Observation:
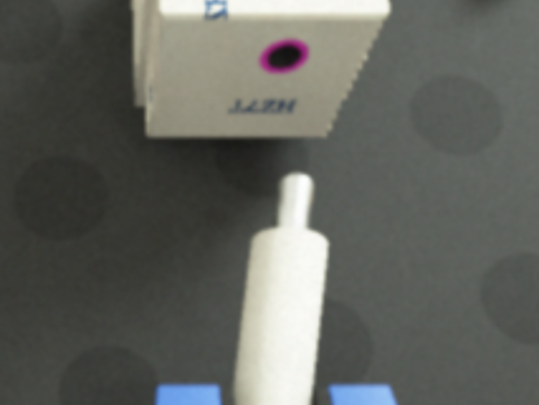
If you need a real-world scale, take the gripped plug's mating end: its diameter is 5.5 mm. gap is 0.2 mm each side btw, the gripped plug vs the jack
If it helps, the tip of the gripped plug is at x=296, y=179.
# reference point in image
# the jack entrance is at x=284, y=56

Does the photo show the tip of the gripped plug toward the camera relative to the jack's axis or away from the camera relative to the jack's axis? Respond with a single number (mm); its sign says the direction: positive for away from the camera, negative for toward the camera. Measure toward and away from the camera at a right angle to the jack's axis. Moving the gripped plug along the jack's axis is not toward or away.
0.9

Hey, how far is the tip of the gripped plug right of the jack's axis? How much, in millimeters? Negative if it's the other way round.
0.6

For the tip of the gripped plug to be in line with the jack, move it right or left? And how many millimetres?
0.6 mm left

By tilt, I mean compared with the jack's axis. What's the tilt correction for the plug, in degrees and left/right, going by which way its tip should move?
9.7° left
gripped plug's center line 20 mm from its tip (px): x=282, y=297
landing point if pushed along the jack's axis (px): x=287, y=59
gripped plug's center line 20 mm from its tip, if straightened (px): x=305, y=294
